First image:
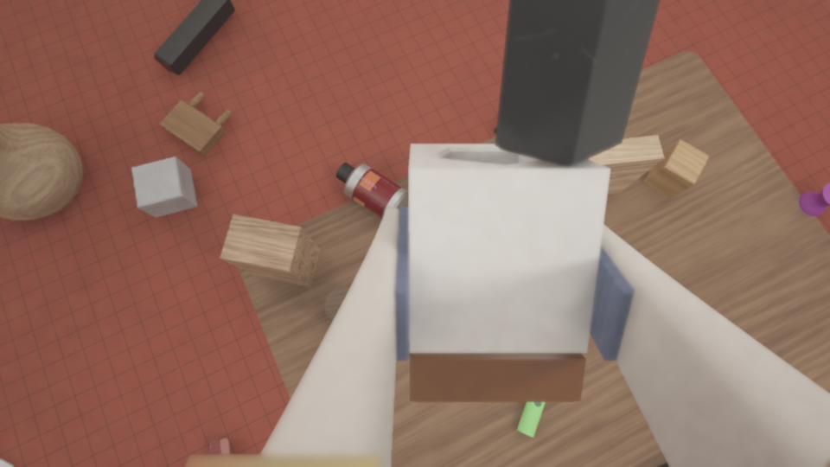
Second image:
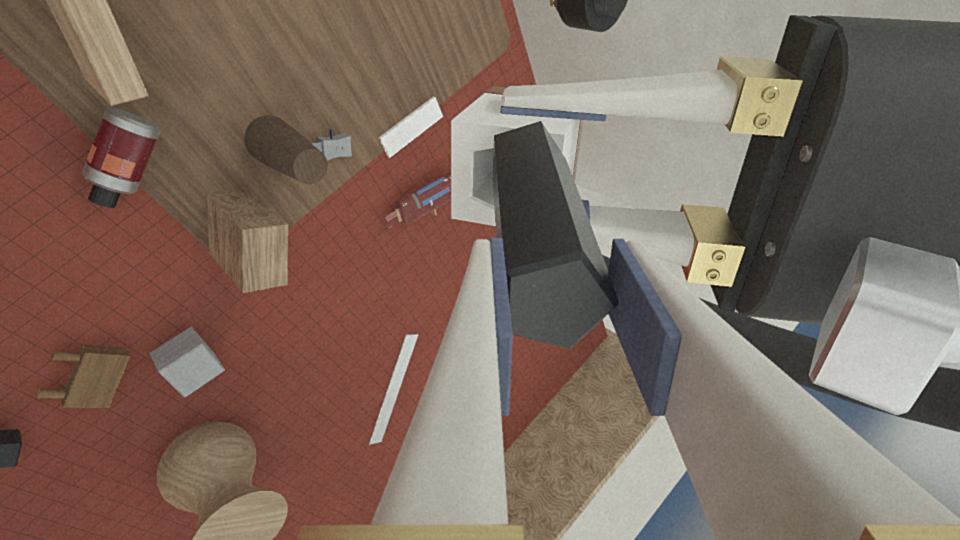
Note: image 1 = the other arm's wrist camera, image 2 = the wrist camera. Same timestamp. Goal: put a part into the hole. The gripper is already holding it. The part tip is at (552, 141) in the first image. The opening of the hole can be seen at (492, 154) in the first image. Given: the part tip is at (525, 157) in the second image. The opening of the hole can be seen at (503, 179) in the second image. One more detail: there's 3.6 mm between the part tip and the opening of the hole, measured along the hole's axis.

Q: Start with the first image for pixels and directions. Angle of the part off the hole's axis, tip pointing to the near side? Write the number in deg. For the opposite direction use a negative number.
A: -17
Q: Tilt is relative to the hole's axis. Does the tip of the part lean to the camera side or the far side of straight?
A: It leans to the far side, by 17°.
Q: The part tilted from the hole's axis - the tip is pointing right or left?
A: left
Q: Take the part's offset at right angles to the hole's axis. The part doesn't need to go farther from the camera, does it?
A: Yes, it does.
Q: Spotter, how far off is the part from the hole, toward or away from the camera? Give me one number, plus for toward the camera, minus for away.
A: +5 mm
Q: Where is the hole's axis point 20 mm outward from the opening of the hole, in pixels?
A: (497, 56)
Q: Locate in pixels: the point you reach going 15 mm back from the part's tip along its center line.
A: (565, 64)
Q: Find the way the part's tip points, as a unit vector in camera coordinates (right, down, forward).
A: [0.01, 0.82, 0.58]
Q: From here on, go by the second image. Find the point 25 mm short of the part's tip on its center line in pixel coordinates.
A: (532, 189)
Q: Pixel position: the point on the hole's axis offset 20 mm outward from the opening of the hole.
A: (486, 203)
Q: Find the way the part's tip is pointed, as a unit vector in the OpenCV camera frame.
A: [0.00, -0.55, 0.84]
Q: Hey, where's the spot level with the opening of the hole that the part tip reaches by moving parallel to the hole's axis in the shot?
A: (528, 153)
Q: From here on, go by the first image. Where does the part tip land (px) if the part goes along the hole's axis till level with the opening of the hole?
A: (550, 159)
